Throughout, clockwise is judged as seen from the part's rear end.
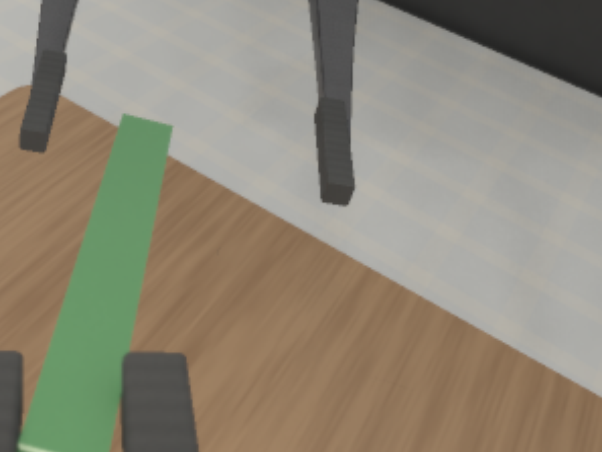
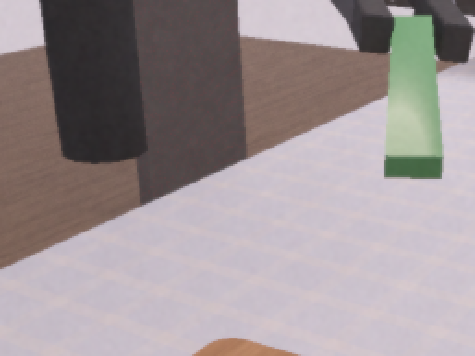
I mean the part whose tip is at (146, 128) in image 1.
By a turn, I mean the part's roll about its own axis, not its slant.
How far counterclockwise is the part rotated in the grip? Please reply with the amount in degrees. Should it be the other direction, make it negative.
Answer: -9
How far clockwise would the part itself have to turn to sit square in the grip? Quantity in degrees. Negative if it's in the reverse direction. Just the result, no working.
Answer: -9
